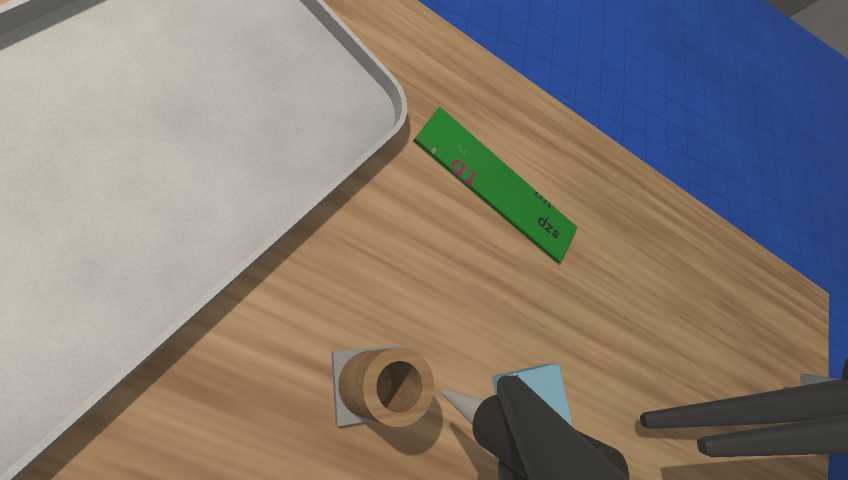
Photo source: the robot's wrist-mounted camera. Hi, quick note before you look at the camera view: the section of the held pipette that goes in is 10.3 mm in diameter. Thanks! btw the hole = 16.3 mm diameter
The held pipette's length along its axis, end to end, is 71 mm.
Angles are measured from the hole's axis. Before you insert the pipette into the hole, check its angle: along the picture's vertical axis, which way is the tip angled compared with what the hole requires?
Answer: Up
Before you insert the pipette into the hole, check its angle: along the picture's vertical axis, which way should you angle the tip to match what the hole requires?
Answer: Down
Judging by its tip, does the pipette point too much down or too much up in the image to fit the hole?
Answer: up
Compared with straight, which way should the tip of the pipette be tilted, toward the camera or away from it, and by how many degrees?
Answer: Away from the camera, 3°
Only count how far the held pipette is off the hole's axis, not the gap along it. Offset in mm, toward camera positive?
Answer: -16 mm
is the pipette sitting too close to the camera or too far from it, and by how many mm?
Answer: too far from the camera, 16 mm
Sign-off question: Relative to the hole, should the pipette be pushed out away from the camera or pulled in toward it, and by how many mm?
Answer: In toward the camera, 16 mm
